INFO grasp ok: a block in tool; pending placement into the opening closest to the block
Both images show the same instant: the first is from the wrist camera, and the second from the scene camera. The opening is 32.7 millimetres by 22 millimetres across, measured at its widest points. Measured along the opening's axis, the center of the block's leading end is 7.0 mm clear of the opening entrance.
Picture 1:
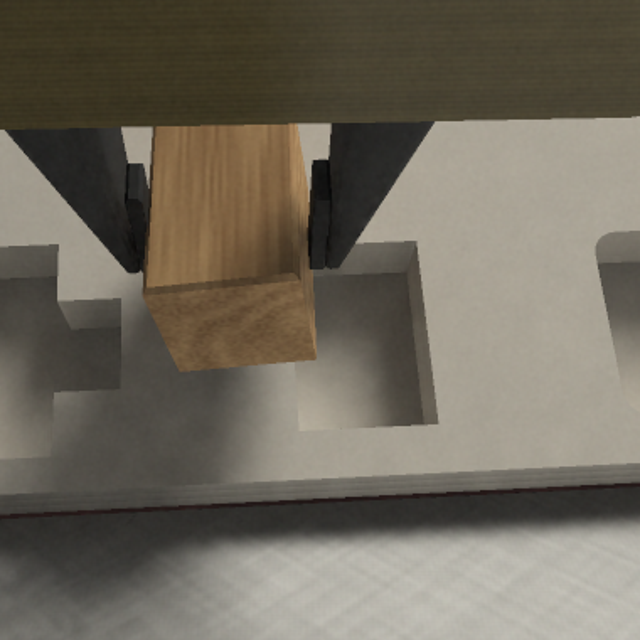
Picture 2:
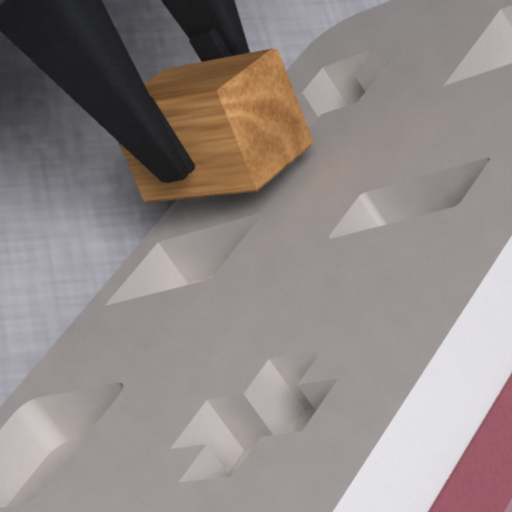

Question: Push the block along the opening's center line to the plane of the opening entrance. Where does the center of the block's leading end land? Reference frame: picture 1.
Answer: x=248, y=300
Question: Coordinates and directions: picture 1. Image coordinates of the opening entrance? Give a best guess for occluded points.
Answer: x=360, y=332
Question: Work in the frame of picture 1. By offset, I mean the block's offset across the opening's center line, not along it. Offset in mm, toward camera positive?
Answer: -4 mm
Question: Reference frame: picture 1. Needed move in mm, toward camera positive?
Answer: 4 mm
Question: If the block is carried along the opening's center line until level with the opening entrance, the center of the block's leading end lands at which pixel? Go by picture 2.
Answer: x=246, y=201
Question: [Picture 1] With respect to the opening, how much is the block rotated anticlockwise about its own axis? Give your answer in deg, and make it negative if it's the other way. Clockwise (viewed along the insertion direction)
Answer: -1
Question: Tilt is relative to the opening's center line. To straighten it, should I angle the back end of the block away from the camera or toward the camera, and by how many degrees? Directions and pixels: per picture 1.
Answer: Toward the camera, 7 degrees
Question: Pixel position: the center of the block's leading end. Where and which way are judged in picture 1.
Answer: x=248, y=281
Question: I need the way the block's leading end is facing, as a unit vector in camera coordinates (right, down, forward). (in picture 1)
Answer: [0.14, 0.46, 0.87]
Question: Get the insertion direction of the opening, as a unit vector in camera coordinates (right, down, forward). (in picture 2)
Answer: [0.58, 0.76, 0.30]
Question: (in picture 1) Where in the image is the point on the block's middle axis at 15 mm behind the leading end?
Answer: x=230, y=221
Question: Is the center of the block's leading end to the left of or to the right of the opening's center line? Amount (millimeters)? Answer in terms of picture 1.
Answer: 19 mm left
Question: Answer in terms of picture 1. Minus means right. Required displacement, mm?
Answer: -19 mm
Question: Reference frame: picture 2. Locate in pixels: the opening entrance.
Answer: x=182, y=259
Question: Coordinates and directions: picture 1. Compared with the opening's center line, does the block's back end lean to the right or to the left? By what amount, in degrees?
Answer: 9 degrees left
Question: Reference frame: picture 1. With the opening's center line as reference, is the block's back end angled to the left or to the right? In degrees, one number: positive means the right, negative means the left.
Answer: -9
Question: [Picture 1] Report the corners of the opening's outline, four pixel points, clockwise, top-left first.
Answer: x=287, y=246, x=416, y=240, x=438, y=424, x=299, y=431
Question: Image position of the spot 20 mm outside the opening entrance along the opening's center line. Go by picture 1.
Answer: x=374, y=275
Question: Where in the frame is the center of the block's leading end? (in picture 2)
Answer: x=228, y=175
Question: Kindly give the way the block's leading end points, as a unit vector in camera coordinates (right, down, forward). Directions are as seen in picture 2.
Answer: [0.40, 0.86, 0.33]
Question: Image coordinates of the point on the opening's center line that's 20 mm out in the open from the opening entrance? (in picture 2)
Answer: x=128, y=183
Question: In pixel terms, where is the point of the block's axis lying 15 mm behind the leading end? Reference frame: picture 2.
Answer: x=202, y=110
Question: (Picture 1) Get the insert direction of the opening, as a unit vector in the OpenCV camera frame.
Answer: [-0.01, 0.34, 0.94]
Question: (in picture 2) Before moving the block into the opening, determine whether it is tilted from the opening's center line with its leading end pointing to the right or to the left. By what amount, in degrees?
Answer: 12 degrees left
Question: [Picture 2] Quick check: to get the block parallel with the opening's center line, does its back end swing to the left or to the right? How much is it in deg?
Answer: 12 degrees left
